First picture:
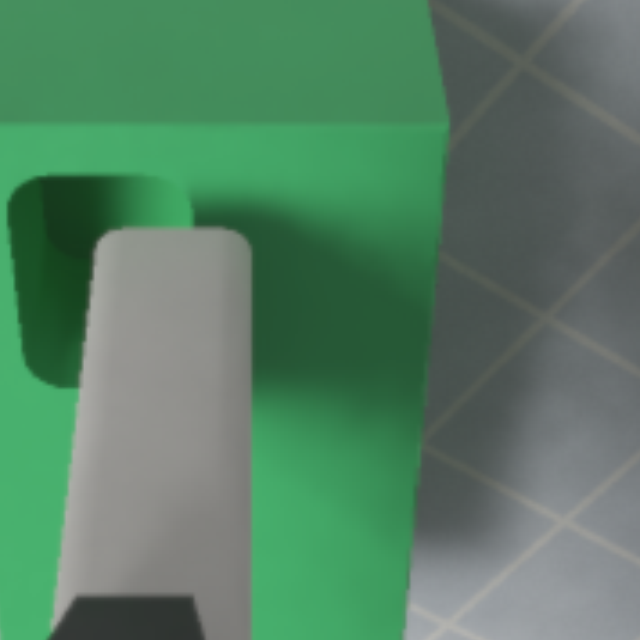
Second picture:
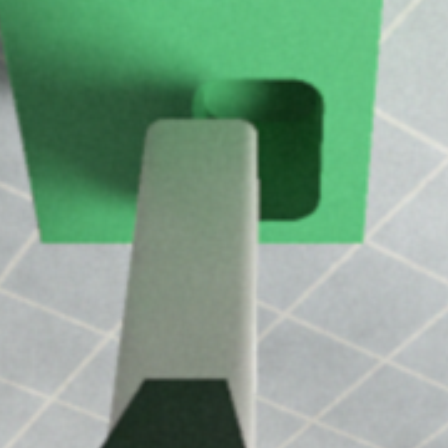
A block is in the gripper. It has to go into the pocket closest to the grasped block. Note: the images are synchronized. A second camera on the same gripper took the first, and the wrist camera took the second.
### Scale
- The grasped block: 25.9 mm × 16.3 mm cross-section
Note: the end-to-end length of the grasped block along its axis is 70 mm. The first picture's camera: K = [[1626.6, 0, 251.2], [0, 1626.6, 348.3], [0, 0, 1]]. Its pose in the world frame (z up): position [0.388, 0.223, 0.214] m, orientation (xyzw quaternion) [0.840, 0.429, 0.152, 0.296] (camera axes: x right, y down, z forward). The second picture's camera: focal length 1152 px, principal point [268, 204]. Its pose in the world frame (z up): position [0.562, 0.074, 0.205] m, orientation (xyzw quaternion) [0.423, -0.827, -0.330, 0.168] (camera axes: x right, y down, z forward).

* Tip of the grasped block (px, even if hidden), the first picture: [176, 320]
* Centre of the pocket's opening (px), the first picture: [104, 287]
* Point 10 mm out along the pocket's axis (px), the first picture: [98, 343]
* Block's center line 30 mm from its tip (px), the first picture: [165, 524]
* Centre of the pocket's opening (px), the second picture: [258, 154]
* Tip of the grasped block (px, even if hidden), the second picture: [204, 183]
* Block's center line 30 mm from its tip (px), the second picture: [194, 328]
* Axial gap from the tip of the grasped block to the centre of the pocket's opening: 6.5 mm
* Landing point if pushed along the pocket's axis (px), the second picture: [205, 156]
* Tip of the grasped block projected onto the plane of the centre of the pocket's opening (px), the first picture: [178, 284]
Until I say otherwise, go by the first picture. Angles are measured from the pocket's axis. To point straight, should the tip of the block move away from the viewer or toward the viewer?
away
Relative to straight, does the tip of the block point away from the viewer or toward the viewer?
toward
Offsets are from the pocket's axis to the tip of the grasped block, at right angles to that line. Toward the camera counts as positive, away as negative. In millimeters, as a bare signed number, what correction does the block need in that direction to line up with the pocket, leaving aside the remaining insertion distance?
-1.3
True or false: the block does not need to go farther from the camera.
False
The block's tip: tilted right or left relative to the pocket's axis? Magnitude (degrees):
Left, 0.2°
